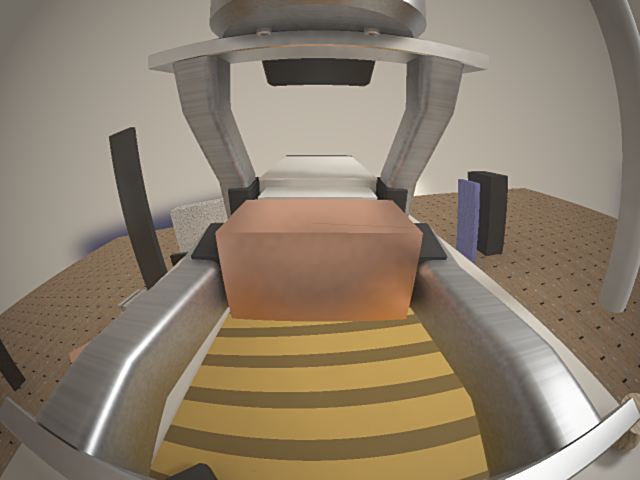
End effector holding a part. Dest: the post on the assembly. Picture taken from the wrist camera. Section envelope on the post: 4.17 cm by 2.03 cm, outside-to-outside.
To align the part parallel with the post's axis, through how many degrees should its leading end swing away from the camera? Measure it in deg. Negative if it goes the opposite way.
0
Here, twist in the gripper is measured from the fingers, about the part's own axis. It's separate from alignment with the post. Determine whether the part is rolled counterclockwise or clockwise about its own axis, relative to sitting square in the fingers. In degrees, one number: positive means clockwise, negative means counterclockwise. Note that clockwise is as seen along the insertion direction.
0
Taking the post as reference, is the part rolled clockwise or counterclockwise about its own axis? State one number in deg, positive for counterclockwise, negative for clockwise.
0
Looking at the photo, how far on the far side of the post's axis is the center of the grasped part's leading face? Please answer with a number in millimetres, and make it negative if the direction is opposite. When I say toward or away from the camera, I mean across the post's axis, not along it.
0.0
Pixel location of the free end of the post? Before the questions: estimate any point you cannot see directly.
(317, 224)
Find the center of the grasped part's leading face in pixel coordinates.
(319, 235)
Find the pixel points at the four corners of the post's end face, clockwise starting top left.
(258, 197), (377, 197), (373, 250), (262, 249)
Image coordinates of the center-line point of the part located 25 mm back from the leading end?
(319, 275)
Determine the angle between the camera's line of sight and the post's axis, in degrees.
20 degrees
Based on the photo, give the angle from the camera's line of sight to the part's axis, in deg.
22 degrees
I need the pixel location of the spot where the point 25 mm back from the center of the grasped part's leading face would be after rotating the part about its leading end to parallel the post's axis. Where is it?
(319, 275)
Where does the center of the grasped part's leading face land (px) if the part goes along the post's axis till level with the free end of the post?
(319, 224)
